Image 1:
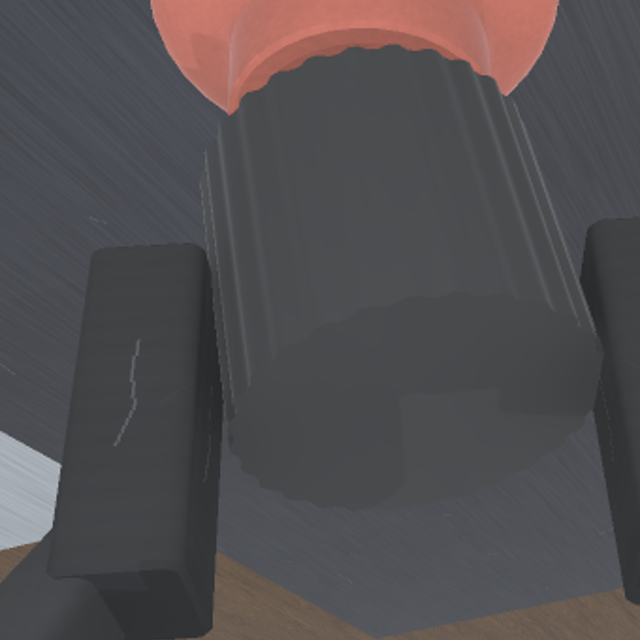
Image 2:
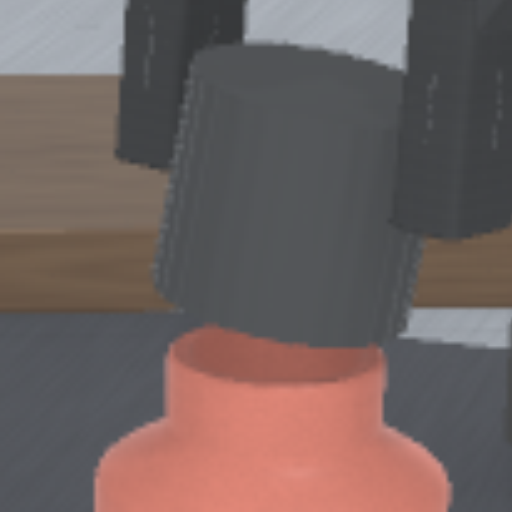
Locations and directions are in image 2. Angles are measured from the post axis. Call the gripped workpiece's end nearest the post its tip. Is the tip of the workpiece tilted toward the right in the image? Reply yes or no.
no
